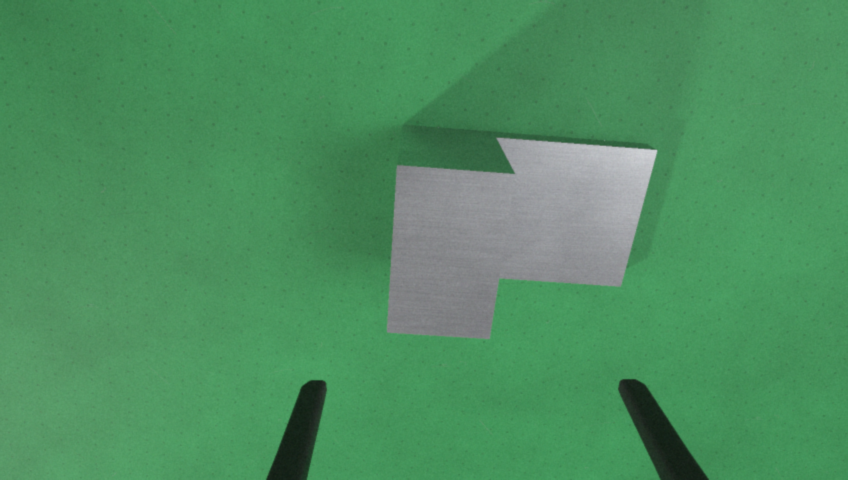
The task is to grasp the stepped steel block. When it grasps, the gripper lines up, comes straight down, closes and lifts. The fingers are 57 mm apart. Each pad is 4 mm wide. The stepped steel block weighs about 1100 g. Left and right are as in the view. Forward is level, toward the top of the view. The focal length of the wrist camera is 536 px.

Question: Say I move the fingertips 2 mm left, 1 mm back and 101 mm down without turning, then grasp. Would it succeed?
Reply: Yes.

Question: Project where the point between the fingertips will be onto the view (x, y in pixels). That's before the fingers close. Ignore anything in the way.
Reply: (443, 205)

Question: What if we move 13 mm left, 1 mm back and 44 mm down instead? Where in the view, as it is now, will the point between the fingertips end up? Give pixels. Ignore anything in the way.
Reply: (410, 281)

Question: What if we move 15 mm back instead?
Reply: (470, 444)
